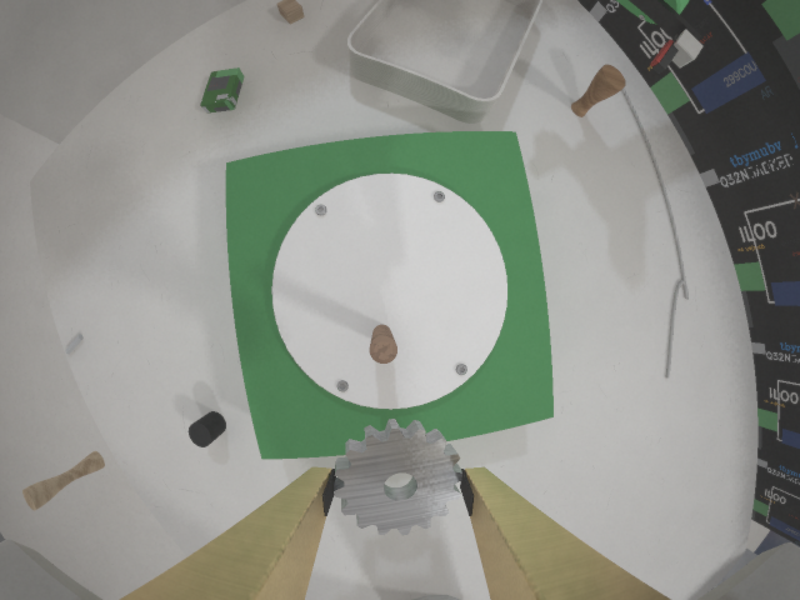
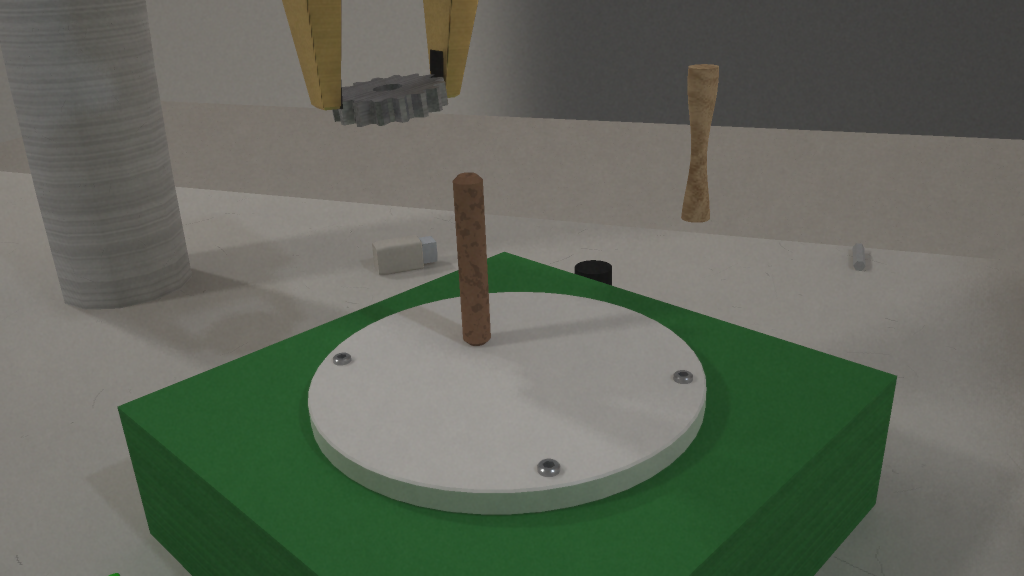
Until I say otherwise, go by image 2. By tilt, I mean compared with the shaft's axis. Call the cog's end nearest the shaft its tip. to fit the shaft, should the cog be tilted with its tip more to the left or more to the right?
left
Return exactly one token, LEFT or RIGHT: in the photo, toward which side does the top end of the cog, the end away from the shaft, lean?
LEFT
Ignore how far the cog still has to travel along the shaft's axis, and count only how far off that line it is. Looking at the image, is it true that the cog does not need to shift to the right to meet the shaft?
No
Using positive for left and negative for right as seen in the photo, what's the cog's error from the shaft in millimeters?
+24.9 mm
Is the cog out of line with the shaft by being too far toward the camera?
No
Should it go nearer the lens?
Yes
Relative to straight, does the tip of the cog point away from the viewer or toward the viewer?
away
